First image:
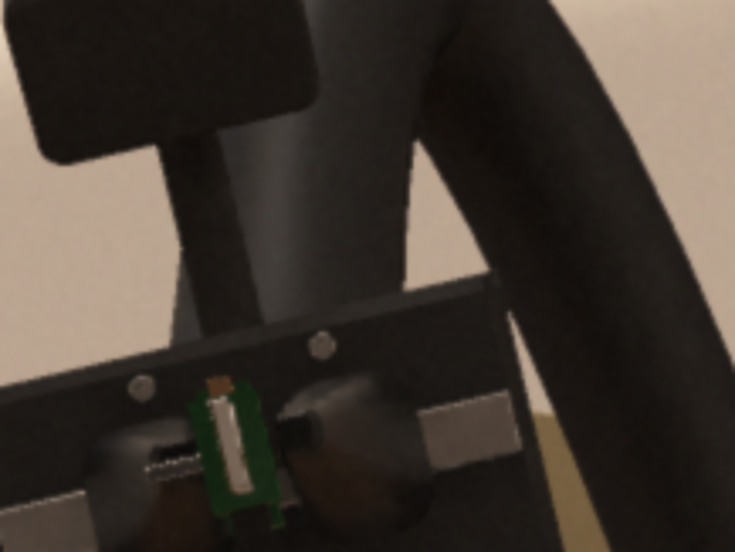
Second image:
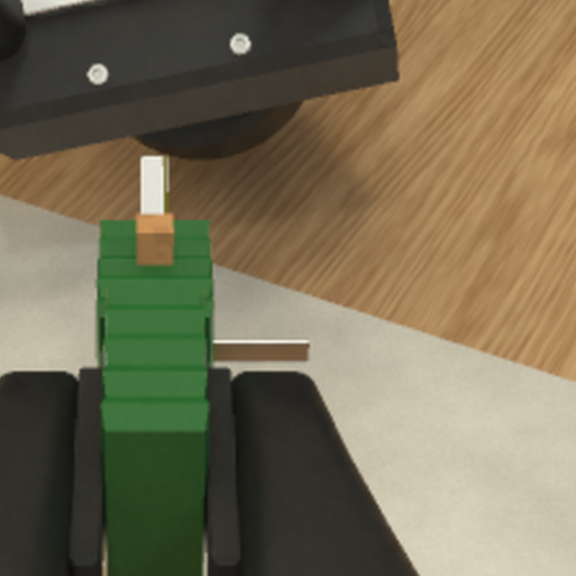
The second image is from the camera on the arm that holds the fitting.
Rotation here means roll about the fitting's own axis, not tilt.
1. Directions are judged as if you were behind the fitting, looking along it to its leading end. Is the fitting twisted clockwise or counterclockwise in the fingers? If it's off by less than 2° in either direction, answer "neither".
neither

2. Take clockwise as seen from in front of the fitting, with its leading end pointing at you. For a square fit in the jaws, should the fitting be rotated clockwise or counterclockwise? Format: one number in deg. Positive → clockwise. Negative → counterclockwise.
0
